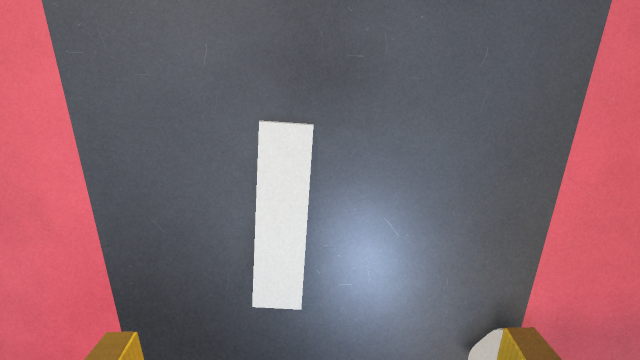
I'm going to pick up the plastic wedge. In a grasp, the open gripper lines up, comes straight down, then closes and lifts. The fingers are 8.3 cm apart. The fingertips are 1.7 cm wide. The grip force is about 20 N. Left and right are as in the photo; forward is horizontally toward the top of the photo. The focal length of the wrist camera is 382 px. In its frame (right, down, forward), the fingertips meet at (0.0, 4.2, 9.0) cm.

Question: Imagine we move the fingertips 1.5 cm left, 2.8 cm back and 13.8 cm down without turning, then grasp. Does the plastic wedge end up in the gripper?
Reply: No

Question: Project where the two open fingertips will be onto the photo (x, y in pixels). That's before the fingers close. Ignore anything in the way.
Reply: (223, 205) and (362, 204)

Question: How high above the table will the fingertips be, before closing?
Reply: 2.1 cm
